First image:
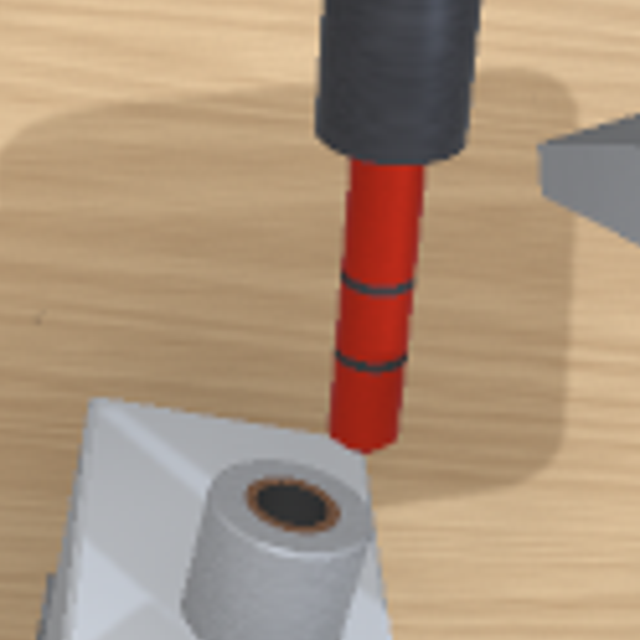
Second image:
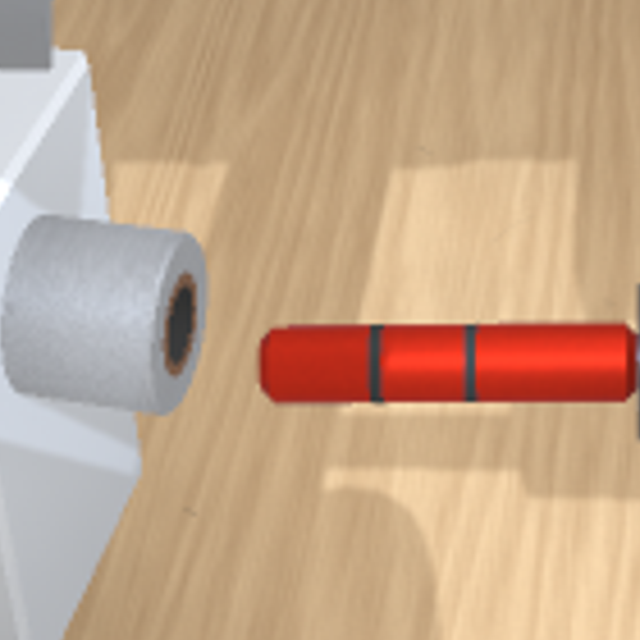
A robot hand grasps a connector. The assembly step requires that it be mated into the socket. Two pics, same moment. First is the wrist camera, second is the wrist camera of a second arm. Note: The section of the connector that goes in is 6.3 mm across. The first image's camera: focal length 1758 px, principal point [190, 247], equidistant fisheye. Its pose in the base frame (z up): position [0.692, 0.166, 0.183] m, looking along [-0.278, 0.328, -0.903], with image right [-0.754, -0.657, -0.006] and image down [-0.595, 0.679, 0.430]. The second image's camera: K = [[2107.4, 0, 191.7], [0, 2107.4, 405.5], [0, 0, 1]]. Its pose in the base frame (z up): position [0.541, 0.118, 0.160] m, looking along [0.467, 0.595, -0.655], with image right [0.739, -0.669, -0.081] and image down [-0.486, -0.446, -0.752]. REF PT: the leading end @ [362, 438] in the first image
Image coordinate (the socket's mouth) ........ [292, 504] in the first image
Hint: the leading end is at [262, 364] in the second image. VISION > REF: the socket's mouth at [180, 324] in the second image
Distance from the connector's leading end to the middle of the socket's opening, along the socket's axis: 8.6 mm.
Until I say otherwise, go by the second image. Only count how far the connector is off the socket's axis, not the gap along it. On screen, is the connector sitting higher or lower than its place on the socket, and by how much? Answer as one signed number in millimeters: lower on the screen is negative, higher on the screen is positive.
-2.4 mm

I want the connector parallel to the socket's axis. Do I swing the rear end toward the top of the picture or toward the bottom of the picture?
Down

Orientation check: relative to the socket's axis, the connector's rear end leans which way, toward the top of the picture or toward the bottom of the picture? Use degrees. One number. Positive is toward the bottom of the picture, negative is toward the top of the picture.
-8

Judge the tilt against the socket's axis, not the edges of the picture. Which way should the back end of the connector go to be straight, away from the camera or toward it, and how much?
Toward the camera, 5 degrees.

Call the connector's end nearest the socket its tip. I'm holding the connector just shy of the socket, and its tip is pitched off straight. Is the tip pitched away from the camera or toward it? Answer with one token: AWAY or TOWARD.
TOWARD

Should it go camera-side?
No.

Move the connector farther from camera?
Yes
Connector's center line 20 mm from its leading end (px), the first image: [381, 241]
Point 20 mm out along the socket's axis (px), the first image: [342, 315]
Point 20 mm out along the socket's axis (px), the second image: [412, 356]
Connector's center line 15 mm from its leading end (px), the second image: [447, 363]
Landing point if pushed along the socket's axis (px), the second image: [163, 350]
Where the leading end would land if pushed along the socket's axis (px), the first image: [340, 517]
